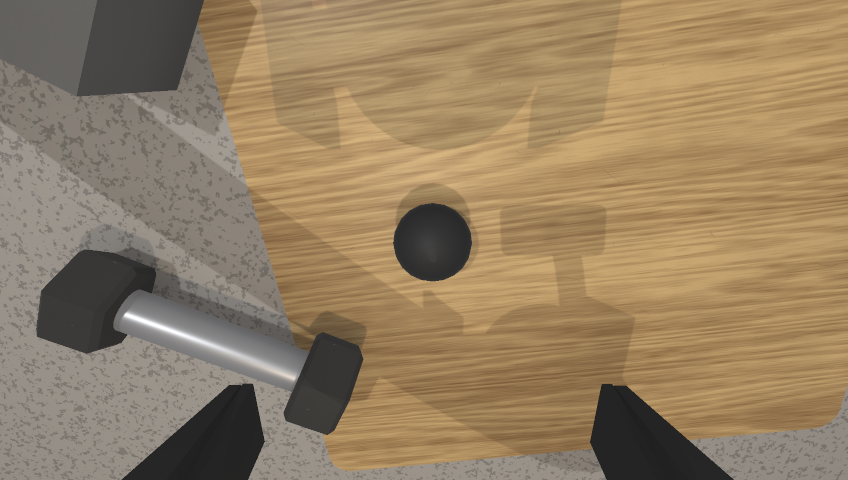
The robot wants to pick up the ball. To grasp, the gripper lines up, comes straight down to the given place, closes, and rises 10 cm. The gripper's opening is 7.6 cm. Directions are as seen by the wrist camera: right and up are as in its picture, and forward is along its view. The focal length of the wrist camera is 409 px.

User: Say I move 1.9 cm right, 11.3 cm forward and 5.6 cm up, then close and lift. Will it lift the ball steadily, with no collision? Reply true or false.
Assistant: false
